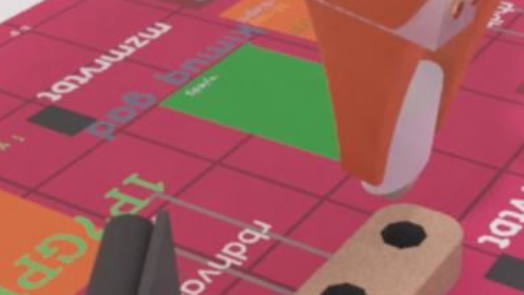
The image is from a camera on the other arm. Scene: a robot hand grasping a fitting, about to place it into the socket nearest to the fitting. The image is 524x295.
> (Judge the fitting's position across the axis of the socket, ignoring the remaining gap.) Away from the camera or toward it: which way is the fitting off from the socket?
away
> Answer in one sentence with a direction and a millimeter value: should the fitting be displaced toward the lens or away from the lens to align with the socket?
It should be displaced 4.8 mm toward the lens.
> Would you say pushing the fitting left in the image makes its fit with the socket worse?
Yes
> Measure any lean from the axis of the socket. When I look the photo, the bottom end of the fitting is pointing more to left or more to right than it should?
left
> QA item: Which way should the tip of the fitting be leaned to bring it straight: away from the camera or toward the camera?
The tip should be leaned 9° toward the camera.
